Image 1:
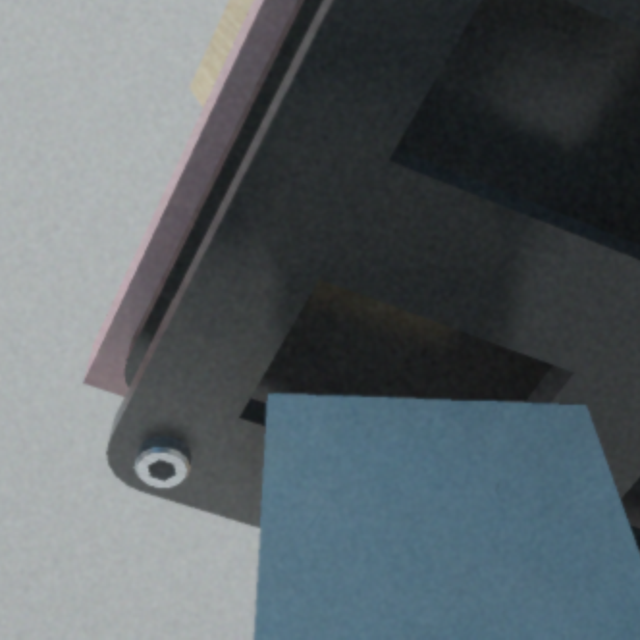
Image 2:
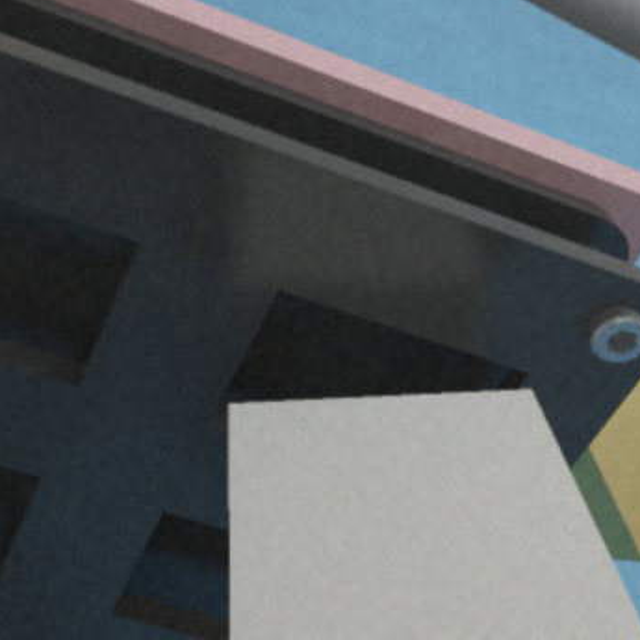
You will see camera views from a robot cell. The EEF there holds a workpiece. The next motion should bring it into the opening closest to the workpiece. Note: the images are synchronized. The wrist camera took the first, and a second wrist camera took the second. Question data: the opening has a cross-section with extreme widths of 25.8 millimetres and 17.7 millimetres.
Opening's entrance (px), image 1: x=404, y=395
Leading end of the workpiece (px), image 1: x=416, y=465
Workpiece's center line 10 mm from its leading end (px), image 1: x=431, y=583
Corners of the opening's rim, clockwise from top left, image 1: x=319, y=279, x=574, y=372, x=478, y=497, x=238, y=417
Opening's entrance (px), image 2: x=366, y=399
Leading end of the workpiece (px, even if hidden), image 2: x=376, y=467
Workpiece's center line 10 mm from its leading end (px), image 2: x=399, y=574
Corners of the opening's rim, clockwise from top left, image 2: x=278, y=289, x=530, y=373, x=443, y=496, x=207, y=425
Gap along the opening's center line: 7.6 mm
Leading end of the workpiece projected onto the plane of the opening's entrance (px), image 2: x=366, y=399
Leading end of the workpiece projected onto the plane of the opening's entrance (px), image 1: x=404, y=395

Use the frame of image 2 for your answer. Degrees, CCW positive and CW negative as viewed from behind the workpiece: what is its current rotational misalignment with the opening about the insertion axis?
24°

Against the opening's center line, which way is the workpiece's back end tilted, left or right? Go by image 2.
Right

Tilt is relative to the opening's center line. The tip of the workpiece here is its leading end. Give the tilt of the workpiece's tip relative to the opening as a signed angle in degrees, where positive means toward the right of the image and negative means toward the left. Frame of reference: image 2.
-2°

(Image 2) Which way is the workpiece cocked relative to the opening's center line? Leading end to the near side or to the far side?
Far side

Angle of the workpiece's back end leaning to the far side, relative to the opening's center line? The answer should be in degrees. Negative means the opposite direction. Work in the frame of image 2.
-2

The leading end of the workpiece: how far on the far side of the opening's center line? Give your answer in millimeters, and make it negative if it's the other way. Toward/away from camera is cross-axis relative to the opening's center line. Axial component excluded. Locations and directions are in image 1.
0.0

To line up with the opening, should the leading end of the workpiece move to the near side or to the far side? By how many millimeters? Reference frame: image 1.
0.0 mm
